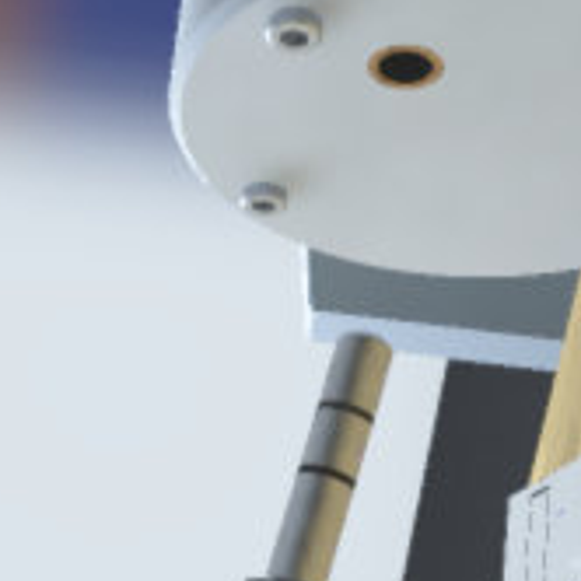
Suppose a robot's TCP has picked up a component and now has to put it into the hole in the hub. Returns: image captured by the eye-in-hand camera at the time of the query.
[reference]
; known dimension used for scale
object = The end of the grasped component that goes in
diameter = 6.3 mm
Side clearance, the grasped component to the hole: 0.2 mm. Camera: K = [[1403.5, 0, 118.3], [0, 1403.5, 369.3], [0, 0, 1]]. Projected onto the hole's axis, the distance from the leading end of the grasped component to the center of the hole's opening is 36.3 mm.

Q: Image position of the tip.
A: [367, 339]
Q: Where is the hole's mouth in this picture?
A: [405, 67]
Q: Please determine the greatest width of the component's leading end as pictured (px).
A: 41 px
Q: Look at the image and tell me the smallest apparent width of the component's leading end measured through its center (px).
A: 16 px
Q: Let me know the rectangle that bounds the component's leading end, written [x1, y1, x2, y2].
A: [347, 329, 387, 348]
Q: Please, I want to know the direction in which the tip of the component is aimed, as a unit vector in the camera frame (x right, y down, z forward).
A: [0.32, -0.89, 0.32]
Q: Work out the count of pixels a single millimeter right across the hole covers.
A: 8.5
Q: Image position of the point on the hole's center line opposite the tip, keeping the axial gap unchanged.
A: [386, 341]
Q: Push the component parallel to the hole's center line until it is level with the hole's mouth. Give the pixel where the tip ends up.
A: [387, 65]
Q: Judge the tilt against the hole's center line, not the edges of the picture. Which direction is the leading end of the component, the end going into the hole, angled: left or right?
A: right
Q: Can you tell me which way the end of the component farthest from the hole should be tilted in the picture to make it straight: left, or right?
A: Right
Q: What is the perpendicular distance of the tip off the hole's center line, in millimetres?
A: 2.1 mm
